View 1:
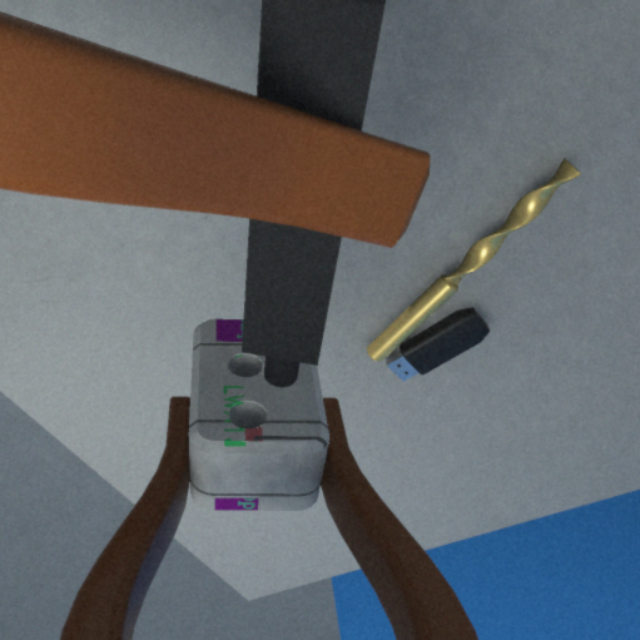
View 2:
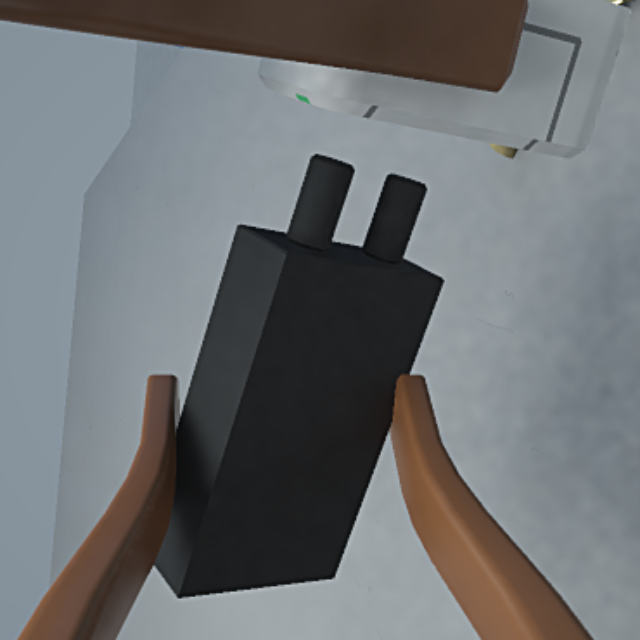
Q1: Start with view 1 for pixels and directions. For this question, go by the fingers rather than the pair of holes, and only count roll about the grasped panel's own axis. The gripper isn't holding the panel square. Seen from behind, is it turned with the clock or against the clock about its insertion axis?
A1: It's turned with the clock.
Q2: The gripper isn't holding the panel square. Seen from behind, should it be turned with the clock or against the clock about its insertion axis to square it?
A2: It should be turned against the clock.
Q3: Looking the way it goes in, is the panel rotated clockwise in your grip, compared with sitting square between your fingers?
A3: Yes
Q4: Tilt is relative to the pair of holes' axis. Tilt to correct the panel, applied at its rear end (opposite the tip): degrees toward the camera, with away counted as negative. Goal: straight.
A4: -5.0°
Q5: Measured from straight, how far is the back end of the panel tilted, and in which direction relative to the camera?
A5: 5.0°, toward the camera
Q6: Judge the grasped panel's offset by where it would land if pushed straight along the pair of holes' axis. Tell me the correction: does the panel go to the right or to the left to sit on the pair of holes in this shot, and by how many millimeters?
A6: To the left, 8.4 millimeters
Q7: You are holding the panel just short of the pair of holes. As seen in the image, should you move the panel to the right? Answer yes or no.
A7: No
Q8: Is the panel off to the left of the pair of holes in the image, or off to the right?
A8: It's off to the right.
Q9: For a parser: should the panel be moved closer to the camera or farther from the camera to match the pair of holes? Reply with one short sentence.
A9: It should be moved closer to the camera.
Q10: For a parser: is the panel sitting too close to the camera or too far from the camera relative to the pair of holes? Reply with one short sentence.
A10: It is too far from the camera.
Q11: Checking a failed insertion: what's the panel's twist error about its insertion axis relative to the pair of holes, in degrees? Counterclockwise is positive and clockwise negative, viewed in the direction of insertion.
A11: -13.1°
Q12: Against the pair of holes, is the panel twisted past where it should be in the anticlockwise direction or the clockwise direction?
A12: clockwise
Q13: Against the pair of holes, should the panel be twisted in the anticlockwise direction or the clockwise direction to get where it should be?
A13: anticlockwise
